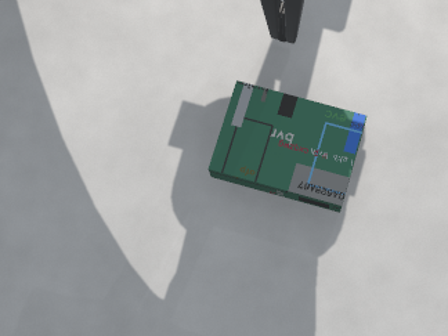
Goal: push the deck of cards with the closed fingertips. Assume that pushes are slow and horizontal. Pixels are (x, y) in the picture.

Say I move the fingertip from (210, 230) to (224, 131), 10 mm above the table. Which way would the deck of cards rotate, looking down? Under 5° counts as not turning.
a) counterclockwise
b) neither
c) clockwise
c
